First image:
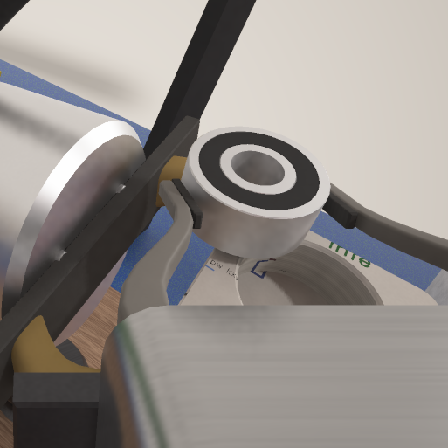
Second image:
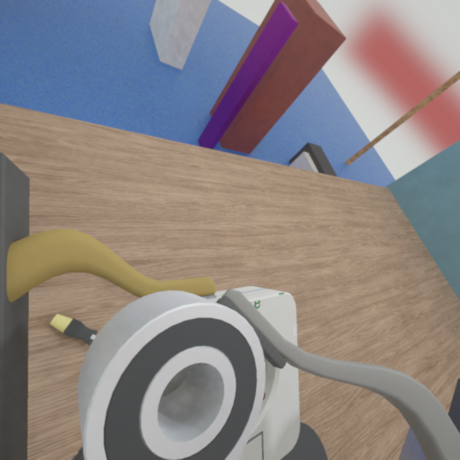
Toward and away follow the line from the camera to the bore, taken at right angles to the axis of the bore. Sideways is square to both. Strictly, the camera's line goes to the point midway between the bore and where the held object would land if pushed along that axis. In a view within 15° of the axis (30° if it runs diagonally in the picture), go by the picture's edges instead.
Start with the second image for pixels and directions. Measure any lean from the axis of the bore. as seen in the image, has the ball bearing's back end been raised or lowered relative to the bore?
it's been lowered.
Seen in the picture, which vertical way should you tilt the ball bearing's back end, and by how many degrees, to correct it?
Up, 4°
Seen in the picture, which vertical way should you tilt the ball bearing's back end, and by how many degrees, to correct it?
Up, 4°
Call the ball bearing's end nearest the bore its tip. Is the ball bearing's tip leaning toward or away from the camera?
It's leaning away from the camera.
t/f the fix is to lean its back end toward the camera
false
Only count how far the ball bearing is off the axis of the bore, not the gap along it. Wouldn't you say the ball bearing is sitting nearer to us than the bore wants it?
Yes
